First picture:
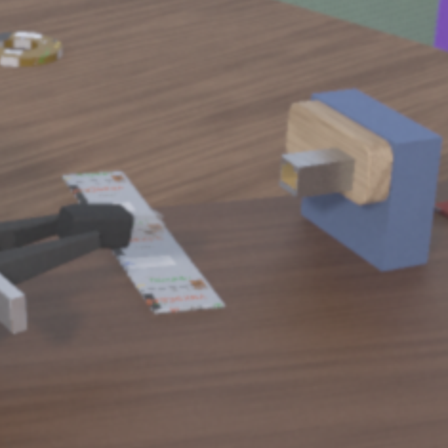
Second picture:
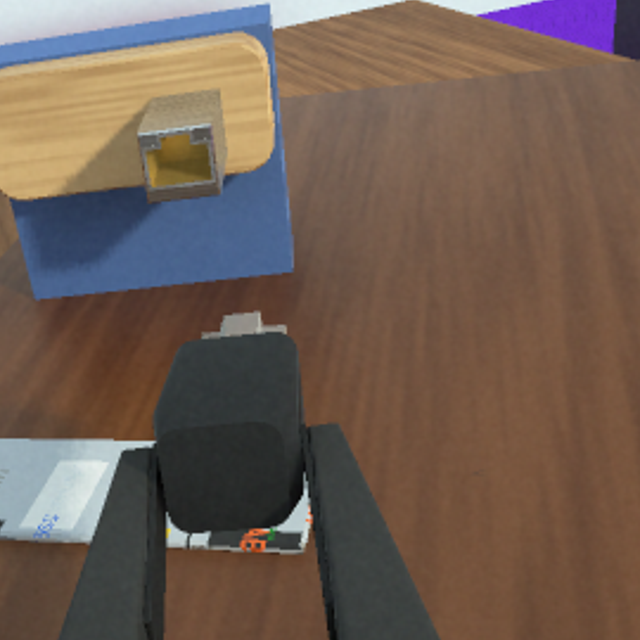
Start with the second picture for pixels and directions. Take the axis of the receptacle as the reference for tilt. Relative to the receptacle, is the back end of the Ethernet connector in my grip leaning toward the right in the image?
No

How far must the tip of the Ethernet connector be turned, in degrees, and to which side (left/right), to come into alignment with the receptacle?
3 degrees, left

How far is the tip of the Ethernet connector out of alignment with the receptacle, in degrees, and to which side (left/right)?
3 degrees, right

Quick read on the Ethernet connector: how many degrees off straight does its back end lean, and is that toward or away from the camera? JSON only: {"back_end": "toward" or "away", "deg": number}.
{"back_end": "toward", "deg": 8}

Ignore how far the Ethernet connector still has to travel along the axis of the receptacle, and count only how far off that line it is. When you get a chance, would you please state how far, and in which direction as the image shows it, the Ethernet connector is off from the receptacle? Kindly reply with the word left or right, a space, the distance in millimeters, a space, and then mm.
right 16.5 mm

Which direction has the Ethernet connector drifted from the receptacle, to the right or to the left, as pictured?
It has drifted to the right.

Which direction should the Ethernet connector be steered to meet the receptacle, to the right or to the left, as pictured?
It should be steered to the left.

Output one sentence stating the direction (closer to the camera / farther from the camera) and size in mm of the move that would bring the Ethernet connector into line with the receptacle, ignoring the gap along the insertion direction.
Move it 1.2 mm closer to the camera.
